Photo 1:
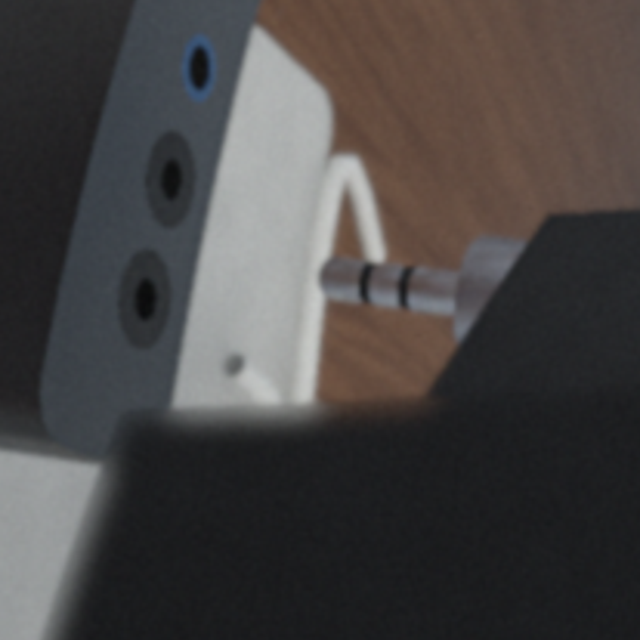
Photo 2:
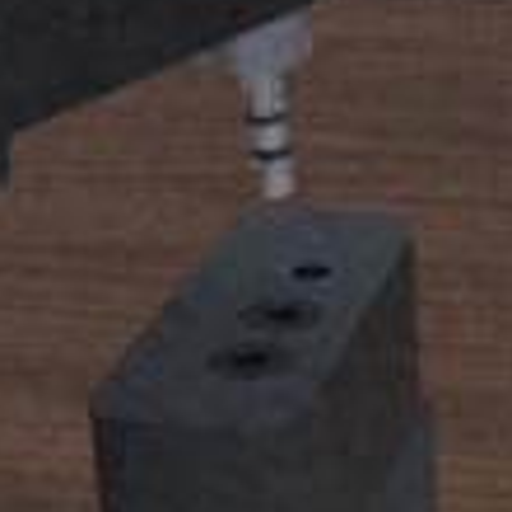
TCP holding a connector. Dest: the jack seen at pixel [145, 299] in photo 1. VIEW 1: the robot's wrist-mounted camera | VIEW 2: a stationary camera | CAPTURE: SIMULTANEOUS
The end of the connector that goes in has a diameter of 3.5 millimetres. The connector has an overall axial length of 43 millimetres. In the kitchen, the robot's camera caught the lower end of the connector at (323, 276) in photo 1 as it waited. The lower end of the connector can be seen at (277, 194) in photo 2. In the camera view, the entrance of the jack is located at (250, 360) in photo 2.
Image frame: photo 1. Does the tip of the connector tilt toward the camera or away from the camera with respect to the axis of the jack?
Away
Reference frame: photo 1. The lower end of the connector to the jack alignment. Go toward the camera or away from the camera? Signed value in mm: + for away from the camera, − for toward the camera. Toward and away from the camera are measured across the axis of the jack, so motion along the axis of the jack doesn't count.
-3
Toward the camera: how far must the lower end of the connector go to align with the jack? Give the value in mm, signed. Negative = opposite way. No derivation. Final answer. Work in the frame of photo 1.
3
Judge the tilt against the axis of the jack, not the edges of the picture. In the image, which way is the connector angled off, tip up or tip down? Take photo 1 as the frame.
Tip up
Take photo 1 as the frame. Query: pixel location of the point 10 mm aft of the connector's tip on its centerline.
(431, 290)
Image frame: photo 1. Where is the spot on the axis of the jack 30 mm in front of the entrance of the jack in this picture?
(475, 320)
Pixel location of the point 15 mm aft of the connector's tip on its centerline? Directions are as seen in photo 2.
(255, 44)
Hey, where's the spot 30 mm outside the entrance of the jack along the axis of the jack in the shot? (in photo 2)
(231, 56)
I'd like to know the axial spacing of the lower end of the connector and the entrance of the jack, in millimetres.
16 mm
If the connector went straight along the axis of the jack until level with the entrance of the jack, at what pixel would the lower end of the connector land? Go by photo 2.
(286, 346)
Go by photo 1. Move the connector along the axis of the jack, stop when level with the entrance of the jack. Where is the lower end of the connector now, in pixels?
(167, 267)
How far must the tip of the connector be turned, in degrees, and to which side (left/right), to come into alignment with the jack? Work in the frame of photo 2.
5 degrees, left
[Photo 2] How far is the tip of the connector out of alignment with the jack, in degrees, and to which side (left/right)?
5 degrees, right
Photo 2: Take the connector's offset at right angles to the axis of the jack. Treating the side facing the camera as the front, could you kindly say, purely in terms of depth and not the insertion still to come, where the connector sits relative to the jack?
Behind it
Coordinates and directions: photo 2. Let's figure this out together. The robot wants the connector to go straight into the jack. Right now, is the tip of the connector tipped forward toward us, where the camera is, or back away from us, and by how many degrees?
Back away from us, 4 degrees.
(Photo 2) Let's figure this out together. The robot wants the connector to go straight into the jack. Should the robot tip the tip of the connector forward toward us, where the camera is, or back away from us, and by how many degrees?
Forward toward us, 4 degrees.
